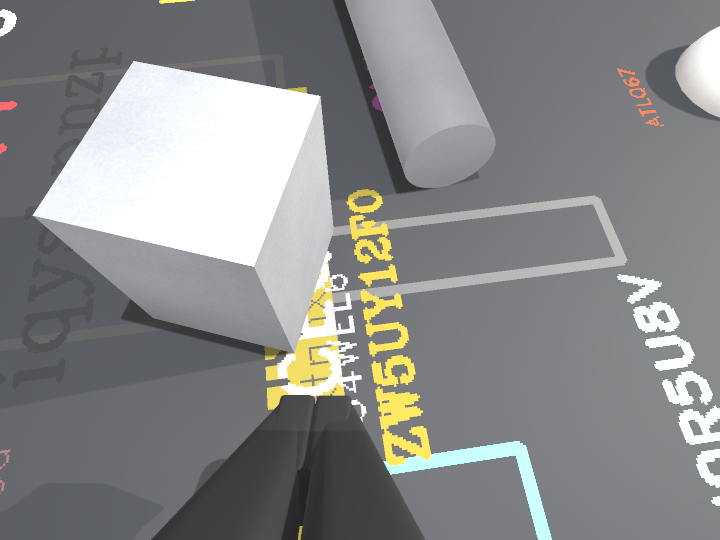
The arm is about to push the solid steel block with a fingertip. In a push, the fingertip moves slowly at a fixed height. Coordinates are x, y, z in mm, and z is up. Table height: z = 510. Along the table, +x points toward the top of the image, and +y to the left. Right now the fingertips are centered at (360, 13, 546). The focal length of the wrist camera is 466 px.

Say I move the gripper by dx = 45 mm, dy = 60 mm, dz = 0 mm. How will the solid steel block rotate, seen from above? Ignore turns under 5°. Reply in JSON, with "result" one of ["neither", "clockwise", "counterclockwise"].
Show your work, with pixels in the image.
The push goes from (316, 421) to (102, 246).
In the image, it goes mostly left.
The center of mass is at (223, 224). Projected to the push's height, it's at (219, 216).
The push's line passes below the center of mass.
Pushing left, below the center of mass, turns it clockwise.
Answer: {"result": "clockwise"}
